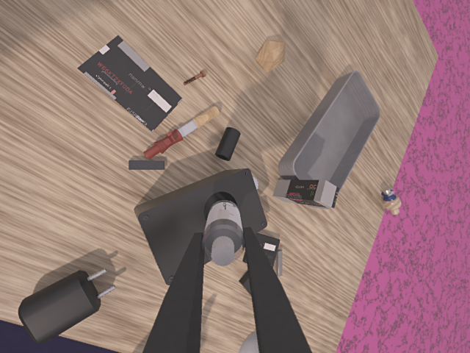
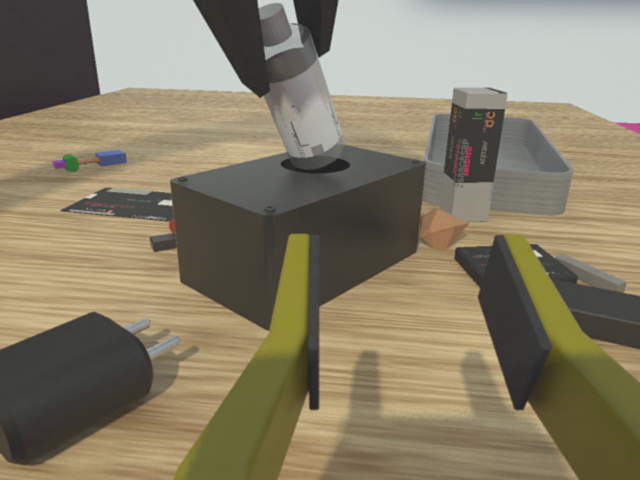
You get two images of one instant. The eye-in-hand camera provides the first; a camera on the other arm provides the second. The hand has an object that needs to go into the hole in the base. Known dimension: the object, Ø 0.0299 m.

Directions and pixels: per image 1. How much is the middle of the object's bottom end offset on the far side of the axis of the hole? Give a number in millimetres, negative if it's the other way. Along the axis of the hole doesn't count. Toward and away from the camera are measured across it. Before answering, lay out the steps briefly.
Image 1: leading end at (224,214), hole at (221,210)
Image 2: leading end at (318,153), hole at (315,163)
Let g be the gap along the axis, d the offset away from image 1's camera, and s the offset downward in image 1
s ≈ 2.8 mm
In image 1 it looks 3.8 mm out along the axis: 0.44 g + 0.9 d - 0.01 s = 3.8
In image 2 it looks 5.4 mm out along the axis: 0.97 g + 0.03 d - 0.25 s = 5.4
Solving: g = 6.3 mm, d = 1.2 mm
=> 1.2

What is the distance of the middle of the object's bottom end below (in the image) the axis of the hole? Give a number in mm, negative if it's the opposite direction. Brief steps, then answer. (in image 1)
Leading end at (224,214), hole at (221,210)
Gap along the axis ≈ 6.3 mm
Pushed straight in, it lands at (221,213)
Its miss has a component of 2.8 px down in the image
Scale that way ≈ 1.01 px/mm
Offset = 2.8 / 1.01 = 2.8 mm
=> 2.8

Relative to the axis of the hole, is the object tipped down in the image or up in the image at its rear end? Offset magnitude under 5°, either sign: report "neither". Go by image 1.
Down

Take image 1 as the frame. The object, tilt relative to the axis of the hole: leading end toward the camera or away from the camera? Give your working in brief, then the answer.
Leading end at (224,214)
50 mm back along its center line: (223,236)
If it were straight, that would be at (252,223)
The difference has a component of 19.6 px toward the camera
At about 1.12 px/mm, that's 19.6 / 1.12 = 17.5 mm
Its rear end leans asin(17.5 / 50) = 20° that way, so its leading end points away from the camera
=> Away
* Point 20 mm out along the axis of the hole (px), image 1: (230,212)
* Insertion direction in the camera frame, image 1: [-0.48, 0.01, 0.88]
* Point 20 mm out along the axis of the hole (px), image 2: (316,126)
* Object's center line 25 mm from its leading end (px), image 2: (303,113)
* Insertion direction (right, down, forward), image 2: [-0.02, 0.92, 0.39]
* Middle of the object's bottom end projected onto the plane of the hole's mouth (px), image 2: (318,165)
